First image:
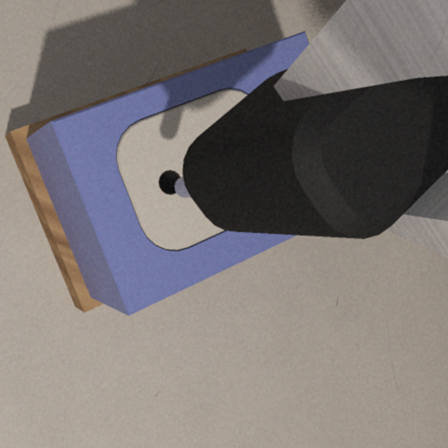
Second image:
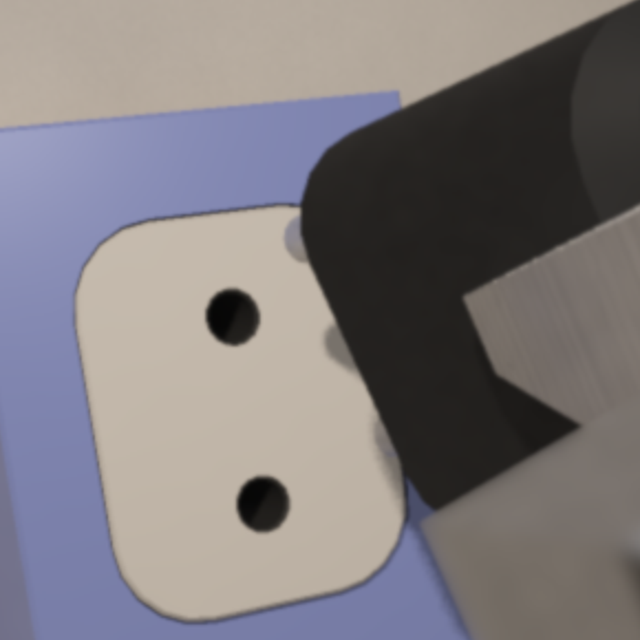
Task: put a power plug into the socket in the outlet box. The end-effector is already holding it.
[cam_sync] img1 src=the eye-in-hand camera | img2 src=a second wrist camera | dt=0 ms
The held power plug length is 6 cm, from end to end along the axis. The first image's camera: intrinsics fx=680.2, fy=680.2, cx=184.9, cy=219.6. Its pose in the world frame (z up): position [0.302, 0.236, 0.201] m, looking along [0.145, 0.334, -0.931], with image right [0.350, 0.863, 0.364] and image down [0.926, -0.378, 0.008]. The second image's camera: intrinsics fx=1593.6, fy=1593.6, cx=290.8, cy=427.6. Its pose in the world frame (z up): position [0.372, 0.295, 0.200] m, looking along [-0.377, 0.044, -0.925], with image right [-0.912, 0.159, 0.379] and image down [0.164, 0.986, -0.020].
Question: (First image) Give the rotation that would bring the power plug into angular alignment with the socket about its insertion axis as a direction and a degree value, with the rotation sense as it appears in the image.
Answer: clockwise 17 deg
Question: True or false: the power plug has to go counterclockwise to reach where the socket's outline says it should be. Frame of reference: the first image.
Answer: False.
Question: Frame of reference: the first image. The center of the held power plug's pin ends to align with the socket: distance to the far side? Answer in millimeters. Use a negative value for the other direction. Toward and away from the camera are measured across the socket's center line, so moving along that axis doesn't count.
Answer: 5.9
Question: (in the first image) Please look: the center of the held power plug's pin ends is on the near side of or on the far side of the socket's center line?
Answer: Near side
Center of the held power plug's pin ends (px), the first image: x=216, y=159
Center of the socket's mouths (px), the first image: x=204, y=168
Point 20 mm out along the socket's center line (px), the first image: x=241, y=162
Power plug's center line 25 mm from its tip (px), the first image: x=275, y=148
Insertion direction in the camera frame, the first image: [-0.36, -0.01, 0.93]
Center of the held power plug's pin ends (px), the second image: x=349, y=337
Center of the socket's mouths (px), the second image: x=248, y=410
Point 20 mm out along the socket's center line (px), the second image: x=328, y=404
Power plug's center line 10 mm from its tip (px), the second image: x=399, y=328
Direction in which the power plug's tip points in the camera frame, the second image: [-0.38, 0.02, 0.93]
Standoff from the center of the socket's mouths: 20.9 mm
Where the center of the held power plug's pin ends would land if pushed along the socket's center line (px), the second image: x=264, y=352
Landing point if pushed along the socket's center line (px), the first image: x=180, y=165
